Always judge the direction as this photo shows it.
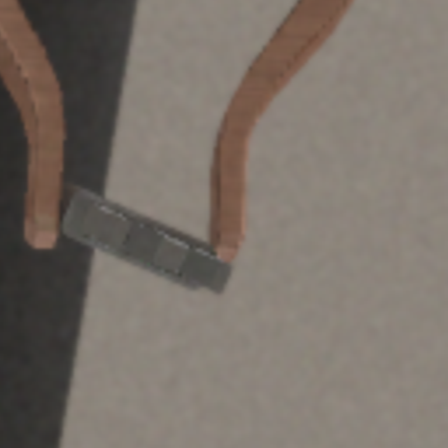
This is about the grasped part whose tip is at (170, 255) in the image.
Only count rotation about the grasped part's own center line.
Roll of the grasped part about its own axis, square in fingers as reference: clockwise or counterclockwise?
Clockwise

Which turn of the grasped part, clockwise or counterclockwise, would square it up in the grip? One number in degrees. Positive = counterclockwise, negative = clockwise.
18.2
